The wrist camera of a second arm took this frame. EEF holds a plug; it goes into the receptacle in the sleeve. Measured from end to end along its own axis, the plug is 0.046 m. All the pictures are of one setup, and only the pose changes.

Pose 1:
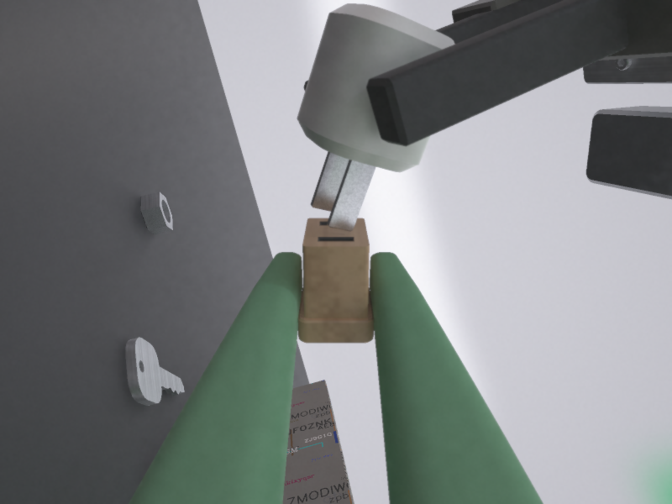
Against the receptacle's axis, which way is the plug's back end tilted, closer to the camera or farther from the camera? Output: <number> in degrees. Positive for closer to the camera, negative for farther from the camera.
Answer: +1

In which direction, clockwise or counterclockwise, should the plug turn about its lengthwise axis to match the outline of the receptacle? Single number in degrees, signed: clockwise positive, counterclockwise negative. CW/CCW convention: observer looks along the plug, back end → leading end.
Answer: +21

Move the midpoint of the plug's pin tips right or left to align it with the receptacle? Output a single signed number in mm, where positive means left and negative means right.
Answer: -1

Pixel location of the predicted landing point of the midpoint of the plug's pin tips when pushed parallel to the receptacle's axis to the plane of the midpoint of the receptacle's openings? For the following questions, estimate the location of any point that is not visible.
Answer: (330, 229)

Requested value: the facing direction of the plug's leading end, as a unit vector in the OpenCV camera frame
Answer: [-0.32, 0.89, 0.33]

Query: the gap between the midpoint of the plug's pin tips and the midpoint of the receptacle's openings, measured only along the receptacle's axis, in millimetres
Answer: 3 mm

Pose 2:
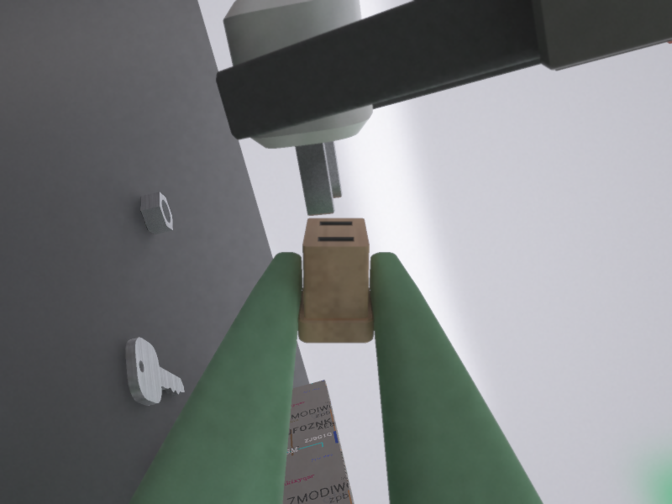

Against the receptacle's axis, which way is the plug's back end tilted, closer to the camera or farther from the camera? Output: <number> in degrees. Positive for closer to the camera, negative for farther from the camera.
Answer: +2

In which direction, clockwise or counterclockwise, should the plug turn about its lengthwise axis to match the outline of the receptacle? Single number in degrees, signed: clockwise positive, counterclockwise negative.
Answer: -9

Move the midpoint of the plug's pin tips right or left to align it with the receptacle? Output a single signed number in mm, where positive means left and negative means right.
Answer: -2

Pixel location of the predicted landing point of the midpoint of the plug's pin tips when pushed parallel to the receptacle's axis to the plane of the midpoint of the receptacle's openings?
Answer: (326, 229)

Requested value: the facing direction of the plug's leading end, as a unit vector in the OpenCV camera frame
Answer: [0.15, 0.92, 0.37]

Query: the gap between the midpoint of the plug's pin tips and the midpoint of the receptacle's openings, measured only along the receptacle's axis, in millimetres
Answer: 6 mm

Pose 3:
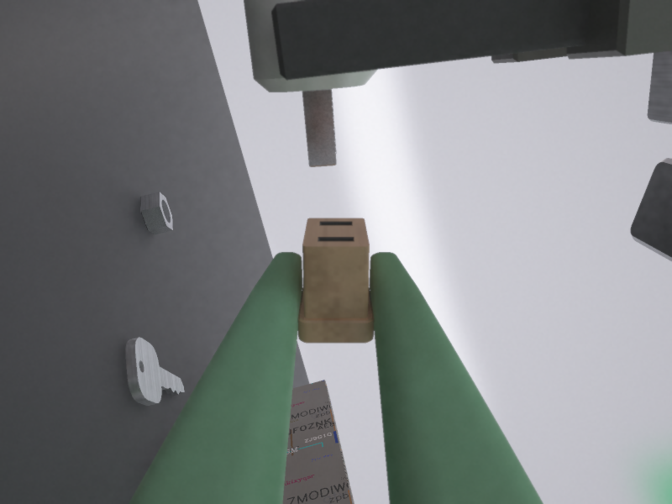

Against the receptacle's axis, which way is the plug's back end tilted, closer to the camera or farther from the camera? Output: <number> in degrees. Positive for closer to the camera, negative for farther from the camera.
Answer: +2

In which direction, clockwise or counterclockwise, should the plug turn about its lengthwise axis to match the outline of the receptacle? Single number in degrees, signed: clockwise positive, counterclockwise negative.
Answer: 0

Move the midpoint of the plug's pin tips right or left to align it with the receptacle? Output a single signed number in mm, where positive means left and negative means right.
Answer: -3

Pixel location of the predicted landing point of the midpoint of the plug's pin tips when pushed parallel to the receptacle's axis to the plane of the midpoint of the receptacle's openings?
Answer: (324, 225)

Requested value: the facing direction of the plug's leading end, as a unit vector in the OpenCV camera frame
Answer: [0.07, 0.92, 0.38]

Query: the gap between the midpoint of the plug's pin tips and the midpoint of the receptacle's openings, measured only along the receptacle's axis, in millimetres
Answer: 17 mm

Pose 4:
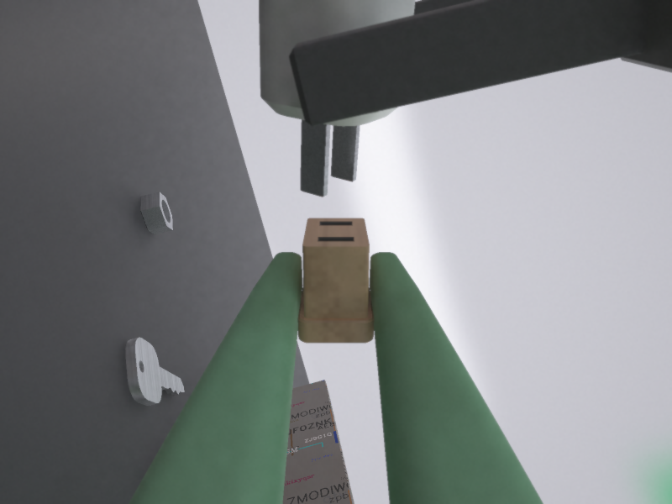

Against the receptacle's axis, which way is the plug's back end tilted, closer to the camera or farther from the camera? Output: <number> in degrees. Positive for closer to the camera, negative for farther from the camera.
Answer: +8

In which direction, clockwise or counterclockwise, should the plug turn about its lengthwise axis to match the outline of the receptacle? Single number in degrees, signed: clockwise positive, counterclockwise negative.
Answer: -32

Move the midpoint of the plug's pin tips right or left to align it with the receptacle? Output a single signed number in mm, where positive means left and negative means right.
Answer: -2

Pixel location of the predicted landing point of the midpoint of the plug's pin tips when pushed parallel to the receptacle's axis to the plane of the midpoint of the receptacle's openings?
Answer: (329, 234)

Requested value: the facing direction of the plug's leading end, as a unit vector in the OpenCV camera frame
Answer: [-0.05, 0.88, 0.47]

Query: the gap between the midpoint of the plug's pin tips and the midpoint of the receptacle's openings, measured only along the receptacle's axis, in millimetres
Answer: 12 mm

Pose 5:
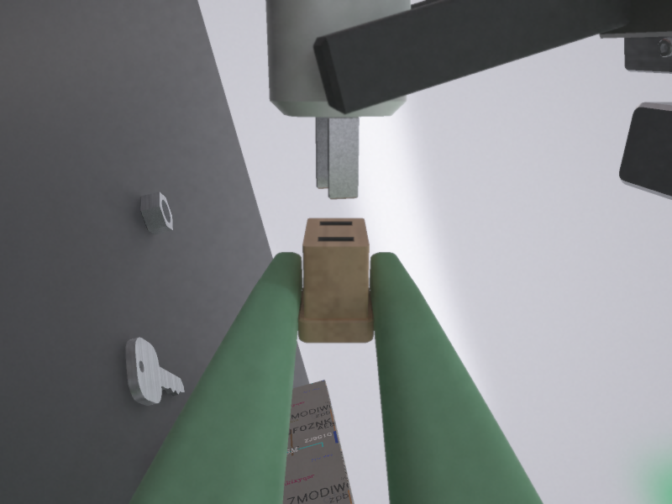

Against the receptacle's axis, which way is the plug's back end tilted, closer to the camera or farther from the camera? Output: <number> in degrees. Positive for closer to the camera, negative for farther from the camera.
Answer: -2

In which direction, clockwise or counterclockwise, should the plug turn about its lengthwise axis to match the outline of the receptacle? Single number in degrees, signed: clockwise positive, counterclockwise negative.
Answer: +14

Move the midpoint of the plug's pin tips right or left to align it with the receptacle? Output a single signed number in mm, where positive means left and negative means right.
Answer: 0

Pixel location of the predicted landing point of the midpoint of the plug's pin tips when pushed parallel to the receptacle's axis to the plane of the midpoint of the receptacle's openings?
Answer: (336, 239)

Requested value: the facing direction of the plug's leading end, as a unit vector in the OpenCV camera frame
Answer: [0.00, 0.95, 0.30]

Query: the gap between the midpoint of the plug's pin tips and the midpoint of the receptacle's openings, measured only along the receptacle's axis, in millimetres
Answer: 11 mm
